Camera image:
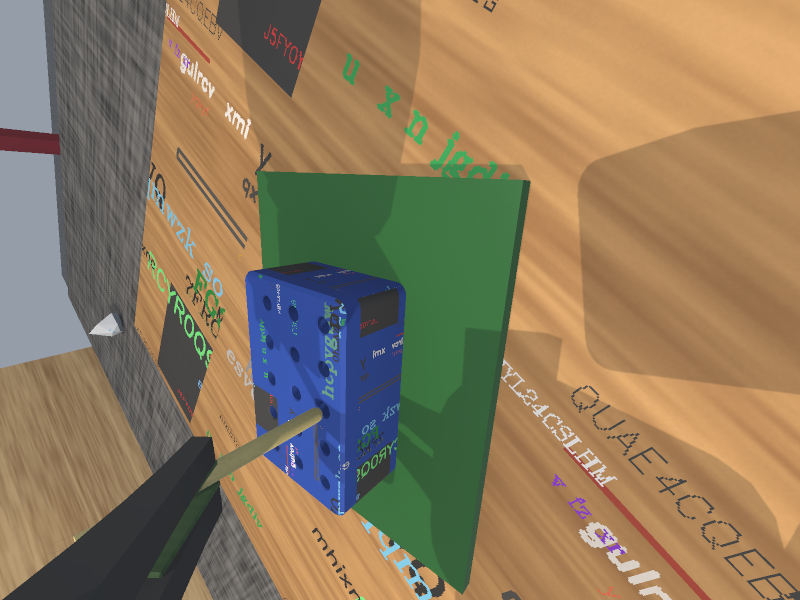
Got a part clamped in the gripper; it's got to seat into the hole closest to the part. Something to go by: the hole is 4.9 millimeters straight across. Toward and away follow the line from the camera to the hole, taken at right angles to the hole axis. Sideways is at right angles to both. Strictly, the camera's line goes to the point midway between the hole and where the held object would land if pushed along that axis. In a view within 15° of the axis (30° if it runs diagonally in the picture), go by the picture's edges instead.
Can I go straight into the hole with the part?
Yes. It's lined up and straight, so guide it straight in.

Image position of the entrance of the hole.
(323, 410)

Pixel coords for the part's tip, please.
(320, 412)

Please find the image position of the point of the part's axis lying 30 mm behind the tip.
(221, 467)

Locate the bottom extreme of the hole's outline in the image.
(327, 417)

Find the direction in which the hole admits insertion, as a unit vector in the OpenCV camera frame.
[0.61, -0.20, 0.76]

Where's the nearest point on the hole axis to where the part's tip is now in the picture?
(320, 411)

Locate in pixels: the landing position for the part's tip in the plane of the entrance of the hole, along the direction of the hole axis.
(323, 410)

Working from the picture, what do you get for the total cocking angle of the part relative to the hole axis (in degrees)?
0 degrees

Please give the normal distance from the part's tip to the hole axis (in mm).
0.1 mm
